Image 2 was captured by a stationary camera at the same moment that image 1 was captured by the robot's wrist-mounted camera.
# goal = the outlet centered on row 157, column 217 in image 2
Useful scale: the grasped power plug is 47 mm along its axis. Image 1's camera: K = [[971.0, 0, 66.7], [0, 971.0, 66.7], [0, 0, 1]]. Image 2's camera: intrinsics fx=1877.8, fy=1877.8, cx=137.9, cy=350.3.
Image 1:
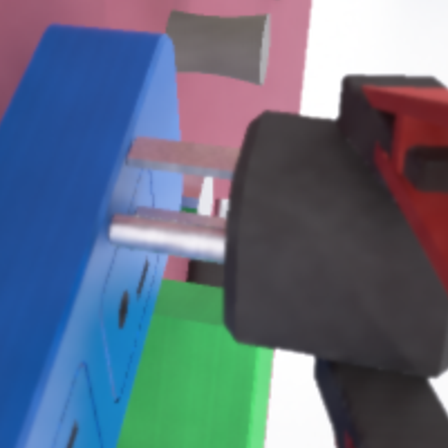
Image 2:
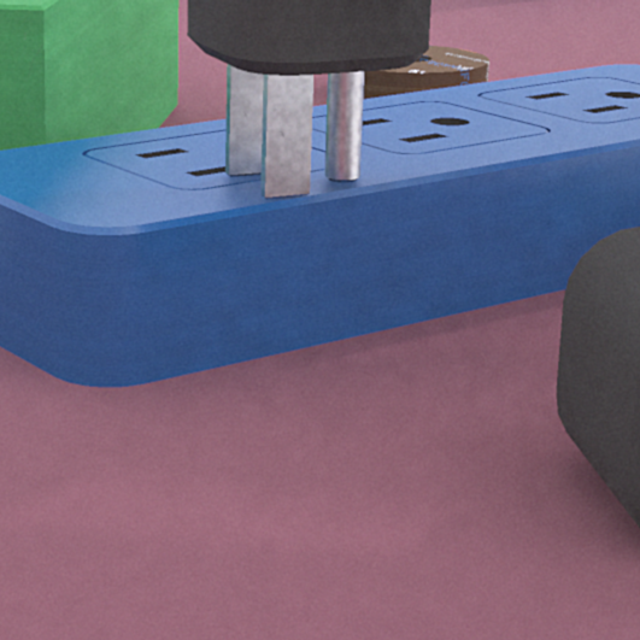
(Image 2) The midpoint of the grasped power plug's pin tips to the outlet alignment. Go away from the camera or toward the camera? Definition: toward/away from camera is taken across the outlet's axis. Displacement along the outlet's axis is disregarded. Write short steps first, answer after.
Image 2: tip at (301, 182), outlet at (217, 157)
Image 1: tip at (122, 205), outlet at (132, 279)
Let g be the gap along the axis, d the offset away from image 2's camera, and s the offset to the right in image 2
s ≈ 11.7 mm
In image 2 it looks -3.2 mm out along the axis: 0.97 g + 0.23 d - 0.01 s = -3.2
In image 1 it looks -10.3 mm across the axis (down is positive): 0.95 d + 0.3 s = -10.3
Solving: g = 0.3 mm, d = -14.5 mm
Answer: Away
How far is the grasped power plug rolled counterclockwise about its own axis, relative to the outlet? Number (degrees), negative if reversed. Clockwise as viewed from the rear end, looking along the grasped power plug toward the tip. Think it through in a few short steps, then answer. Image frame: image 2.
Across its tip, its midline runs from (245, 187) to (357, 177)
Matched to the outlet, that would run from (252, 190) to (349, 174)
So it's rolled about 14° clockwise
Answer: -14
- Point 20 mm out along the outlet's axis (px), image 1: (258, 300)
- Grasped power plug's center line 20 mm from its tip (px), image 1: (259, 225)
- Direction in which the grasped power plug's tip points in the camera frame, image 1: [-0.95, -0.10, 0.30]
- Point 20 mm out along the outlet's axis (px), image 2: (219, 15)
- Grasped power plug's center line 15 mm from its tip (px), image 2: (305, 71)
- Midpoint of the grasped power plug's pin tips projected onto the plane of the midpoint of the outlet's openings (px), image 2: (301, 183)
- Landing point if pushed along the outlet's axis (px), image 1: (121, 205)
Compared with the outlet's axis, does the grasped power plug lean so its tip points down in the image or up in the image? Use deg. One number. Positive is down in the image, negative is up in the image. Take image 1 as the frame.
0
